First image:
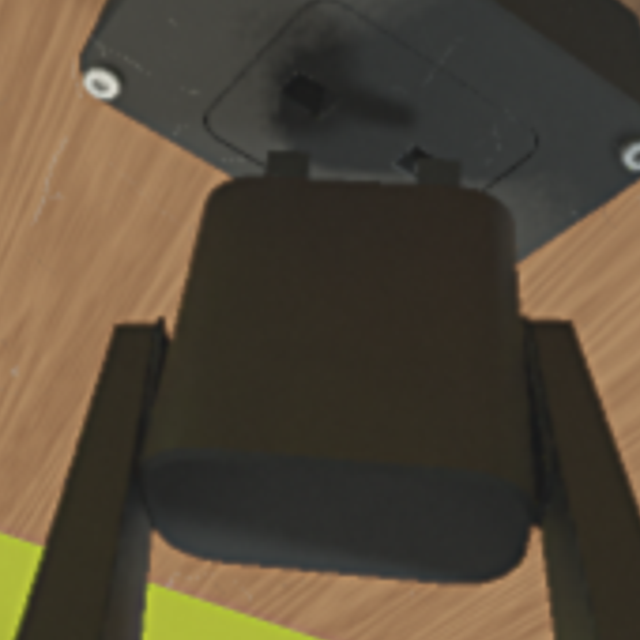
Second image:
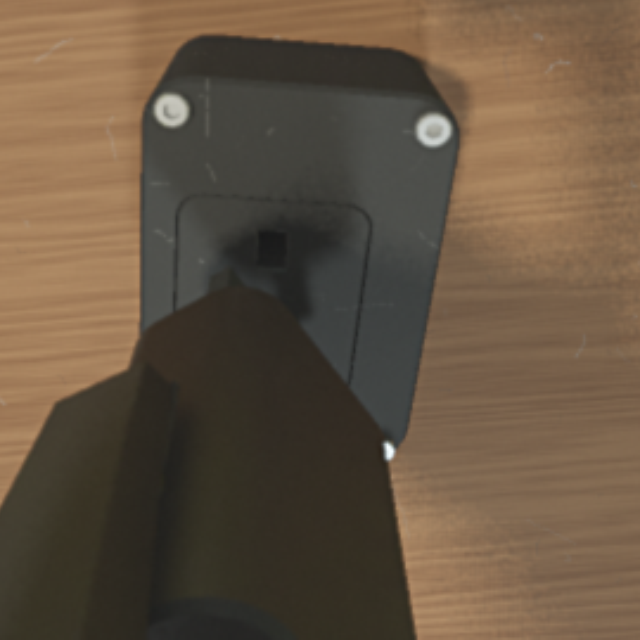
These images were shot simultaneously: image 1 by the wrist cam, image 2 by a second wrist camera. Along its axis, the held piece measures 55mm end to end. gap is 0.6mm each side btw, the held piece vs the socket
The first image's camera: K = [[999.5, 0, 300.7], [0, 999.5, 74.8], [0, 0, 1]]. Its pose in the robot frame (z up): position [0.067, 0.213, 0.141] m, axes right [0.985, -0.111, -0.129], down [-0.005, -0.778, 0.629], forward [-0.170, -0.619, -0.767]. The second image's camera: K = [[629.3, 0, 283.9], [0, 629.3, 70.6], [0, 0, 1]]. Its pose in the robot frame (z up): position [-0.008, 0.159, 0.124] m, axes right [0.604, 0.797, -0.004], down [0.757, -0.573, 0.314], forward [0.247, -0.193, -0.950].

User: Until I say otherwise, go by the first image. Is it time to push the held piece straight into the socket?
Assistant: Not yet. Twist the held piece 37.1° clockwise, as seen from its rear end. Then slide it straight in.
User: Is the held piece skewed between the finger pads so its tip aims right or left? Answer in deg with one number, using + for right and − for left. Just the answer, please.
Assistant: 5.2
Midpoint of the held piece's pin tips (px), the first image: (363, 162)
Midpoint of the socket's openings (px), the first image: (367, 133)
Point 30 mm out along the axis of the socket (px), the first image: (349, 287)
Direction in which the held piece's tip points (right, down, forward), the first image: [0.11, -0.64, 0.76]
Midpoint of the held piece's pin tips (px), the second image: (266, 326)
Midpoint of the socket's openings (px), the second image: (267, 302)
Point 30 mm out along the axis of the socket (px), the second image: (261, 446)
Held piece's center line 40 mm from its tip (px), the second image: (254, 580)
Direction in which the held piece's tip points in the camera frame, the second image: [0.01, -0.34, 0.94]
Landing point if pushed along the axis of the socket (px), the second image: (267, 302)
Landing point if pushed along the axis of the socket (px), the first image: (367, 132)
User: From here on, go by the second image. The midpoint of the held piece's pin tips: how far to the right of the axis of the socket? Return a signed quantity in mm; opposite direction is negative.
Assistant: 0.0
